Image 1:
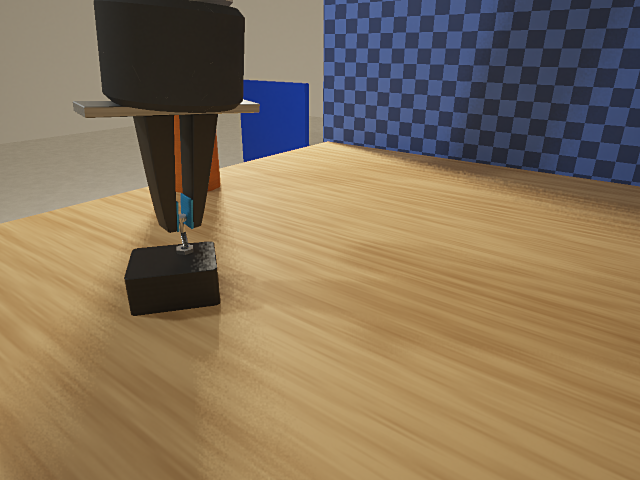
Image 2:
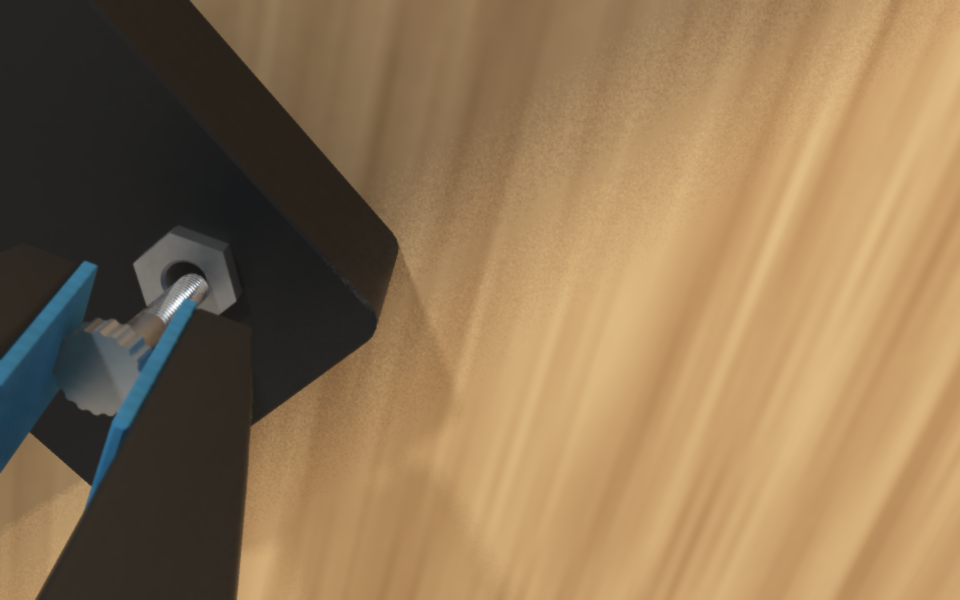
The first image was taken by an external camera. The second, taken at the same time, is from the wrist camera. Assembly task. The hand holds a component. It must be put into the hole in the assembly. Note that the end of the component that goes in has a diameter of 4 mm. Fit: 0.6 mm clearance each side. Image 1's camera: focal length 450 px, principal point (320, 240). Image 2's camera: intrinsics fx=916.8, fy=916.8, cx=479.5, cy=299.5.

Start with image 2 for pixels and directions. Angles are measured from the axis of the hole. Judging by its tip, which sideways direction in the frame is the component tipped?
Right
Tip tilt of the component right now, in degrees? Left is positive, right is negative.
-6°
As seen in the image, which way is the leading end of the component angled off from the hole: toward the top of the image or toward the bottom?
bottom
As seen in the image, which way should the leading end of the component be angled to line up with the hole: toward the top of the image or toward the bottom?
top
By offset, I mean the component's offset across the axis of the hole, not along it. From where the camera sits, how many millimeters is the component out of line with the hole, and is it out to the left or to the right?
1 mm, to the right
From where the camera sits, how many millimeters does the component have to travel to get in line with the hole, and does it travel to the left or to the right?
1 mm, to the left
